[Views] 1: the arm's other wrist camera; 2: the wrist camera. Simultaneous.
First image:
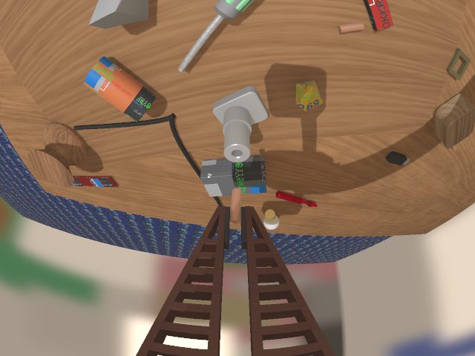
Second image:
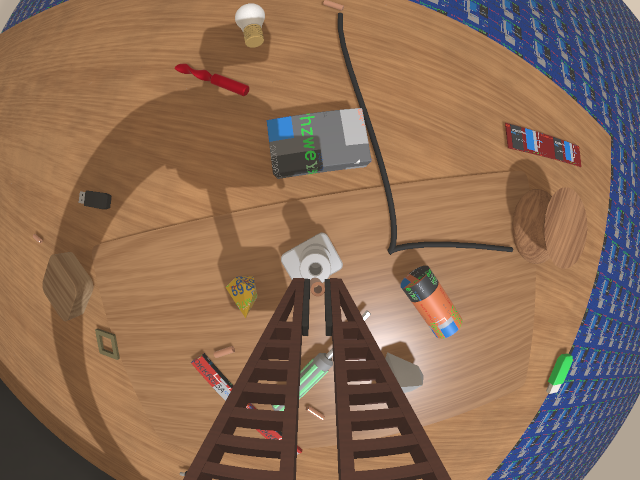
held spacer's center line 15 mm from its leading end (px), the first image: (235, 214)
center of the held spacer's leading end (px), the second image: (315, 283)
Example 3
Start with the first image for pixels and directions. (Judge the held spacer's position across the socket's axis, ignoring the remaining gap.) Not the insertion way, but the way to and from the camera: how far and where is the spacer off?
1.4 mm too close to the camera
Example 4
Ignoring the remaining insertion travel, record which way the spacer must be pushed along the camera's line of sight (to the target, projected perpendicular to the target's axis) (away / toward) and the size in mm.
Away, 1.4 mm
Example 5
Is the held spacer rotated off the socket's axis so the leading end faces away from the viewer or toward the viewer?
toward
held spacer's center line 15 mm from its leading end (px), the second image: (317, 287)
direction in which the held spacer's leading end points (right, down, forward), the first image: [0.07, -0.88, 0.48]
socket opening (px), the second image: (315, 269)
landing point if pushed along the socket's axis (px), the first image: (237, 152)
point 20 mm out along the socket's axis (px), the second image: (315, 276)
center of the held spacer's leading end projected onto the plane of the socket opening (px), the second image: (315, 271)
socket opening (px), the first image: (237, 154)
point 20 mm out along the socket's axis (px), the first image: (237, 177)
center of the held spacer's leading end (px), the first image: (237, 190)
